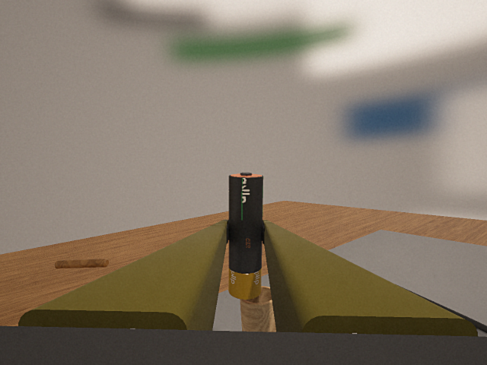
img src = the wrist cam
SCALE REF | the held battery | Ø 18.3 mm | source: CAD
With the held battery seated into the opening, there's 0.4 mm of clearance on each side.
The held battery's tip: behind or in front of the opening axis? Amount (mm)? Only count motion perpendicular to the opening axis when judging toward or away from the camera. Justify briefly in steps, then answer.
Tip at (244, 291), opening at (259, 294)
Gap along the axis ≈ 5.4 mm
Pushed straight in, it lands at (245, 300)
Its miss has a component of 5.0 px toward the viewer
Scale that way ≈ 0.87 px/mm
Offset = 5.0 / 0.87 = 5.7 mm
Final answer: In front, 5.7 mm
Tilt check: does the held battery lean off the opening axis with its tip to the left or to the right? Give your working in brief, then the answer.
Tip at (244, 291)
50 mm back along its center line: (245, 203)
If it were straight, that would be at (238, 202)
The difference has a component of 7.2 px to the right
At about 1.85 px/mm, that's 7.2 / 1.85 = 3.9 mm
Its rear end leans asin(3.9 / 50) = 4° that way, so its tip points to the left
Final answer: Left
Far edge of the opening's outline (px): (258, 287)
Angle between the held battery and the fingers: 90°
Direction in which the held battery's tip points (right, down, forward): [-0.01, 0.99, 0.13]
